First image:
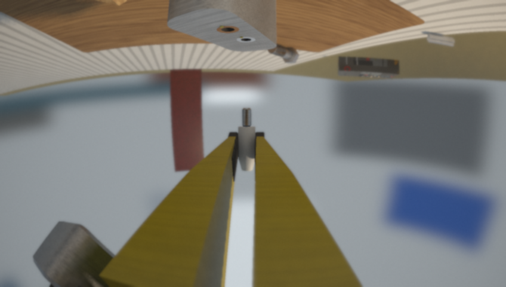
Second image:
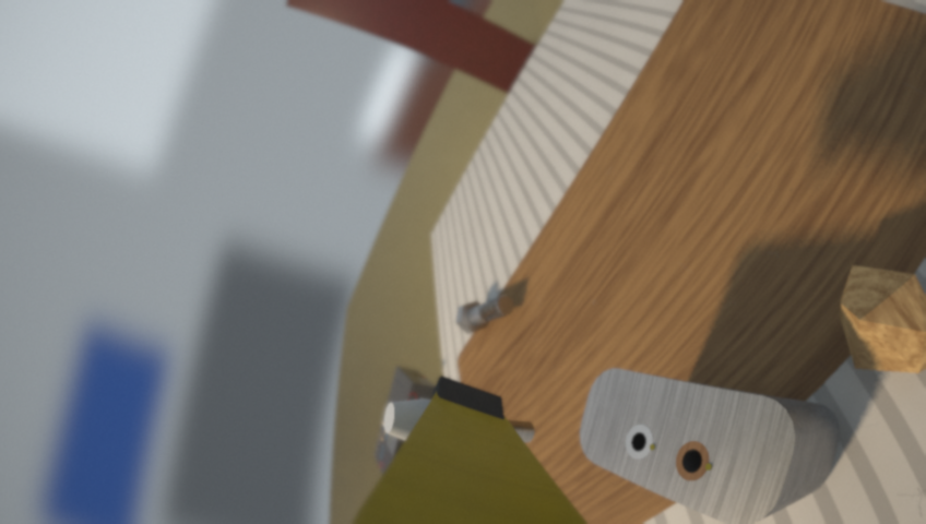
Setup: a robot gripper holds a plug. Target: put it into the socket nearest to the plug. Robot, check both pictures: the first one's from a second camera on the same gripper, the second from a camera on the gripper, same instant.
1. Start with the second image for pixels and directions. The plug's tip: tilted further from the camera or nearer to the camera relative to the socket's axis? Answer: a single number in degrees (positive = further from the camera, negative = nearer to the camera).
2.4
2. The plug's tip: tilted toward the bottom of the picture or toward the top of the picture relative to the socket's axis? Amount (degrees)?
1.6° up
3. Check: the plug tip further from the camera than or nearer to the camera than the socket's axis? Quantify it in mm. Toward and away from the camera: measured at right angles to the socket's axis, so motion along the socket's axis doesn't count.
1.8 mm further
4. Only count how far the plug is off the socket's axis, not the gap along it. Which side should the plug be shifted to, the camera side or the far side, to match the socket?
The camera side, 1.8 mm.
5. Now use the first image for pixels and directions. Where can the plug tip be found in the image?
(246, 108)
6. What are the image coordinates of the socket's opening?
(246, 39)
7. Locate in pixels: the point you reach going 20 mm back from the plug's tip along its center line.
(246, 141)
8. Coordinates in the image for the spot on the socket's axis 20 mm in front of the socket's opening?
(245, 72)
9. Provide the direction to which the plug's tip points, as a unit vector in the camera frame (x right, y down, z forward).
[0.00, -0.99, -0.15]
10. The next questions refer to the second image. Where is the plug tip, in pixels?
(530, 432)
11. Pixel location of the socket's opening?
(638, 441)
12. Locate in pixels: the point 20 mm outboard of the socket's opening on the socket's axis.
(593, 440)
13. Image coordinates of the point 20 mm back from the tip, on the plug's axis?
(459, 426)
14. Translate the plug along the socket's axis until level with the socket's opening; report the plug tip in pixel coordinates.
(634, 438)
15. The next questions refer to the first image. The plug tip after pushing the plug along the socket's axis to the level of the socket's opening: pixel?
(246, 40)
